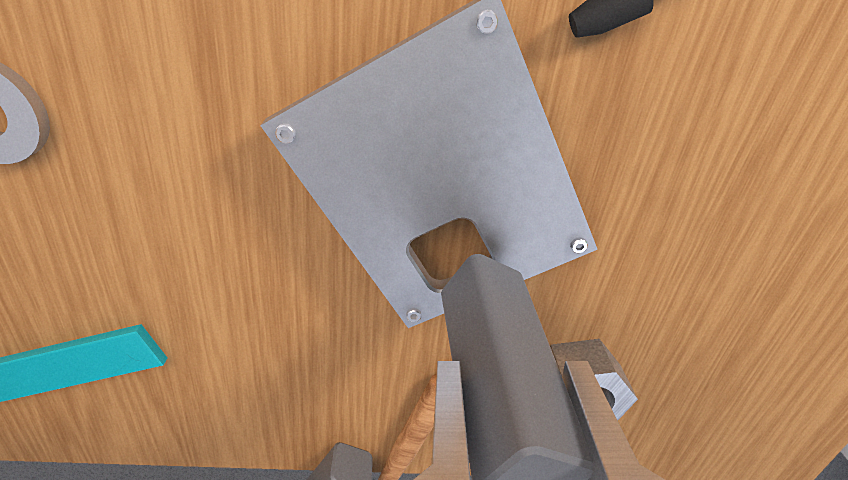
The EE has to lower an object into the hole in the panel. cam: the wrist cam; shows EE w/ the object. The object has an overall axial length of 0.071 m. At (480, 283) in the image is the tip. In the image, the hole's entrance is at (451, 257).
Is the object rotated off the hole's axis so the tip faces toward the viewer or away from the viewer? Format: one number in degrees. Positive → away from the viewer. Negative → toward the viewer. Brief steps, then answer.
If it were straight, the object would be seen about 38° from end-on
It's seen about 42° from end-on
Its back end leans 42 - 38 = 4° away from the viewer, so its tip points toward the viewer
So: -4
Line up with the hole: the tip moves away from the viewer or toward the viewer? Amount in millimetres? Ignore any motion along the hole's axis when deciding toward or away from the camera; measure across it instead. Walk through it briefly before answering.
Tip at (480, 283), hole at (451, 257)
Gap along the axis ≈ 9.1 mm
Pushed straight in, it lands at (477, 268)
Its miss has a component of 15.6 px away from the viewer
Scale that way ≈ 2.24 px/mm
Offset = 15.6 / 2.24 = 7.0 mm
So: 7.0 mm toward
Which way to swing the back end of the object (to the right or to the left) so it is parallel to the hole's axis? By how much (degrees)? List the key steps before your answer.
Tip at (480, 283)
50 mm back along its center line: (514, 406)
If it were straight, that would be at (506, 399)
The difference has a component of 7.2 px to the right
At about 3.82 px/mm, that's 7.2 / 3.82 = 1.9 mm
Its back end leans asin(1.9 / 50) = 2° that way, so its tip points to the left
So: 2° left
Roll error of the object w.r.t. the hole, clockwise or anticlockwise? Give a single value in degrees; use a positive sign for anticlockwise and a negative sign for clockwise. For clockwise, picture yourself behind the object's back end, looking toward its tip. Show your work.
Across its tip, its midline runs from (464, 302) to (498, 263)
Matched to the hole, that would run from (454, 294) to (507, 271)
So it's rolled about 31° anticlockwise
So: 31
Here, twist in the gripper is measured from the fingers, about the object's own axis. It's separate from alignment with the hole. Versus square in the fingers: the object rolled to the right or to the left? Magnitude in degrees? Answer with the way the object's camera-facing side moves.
31° right
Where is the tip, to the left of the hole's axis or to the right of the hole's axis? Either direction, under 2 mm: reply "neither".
Right
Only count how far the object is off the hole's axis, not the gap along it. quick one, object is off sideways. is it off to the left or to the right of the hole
to the right
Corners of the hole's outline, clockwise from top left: (403, 245), (468, 215), (497, 268), (435, 295)
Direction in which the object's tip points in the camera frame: [-0.08, -0.58, 0.81]
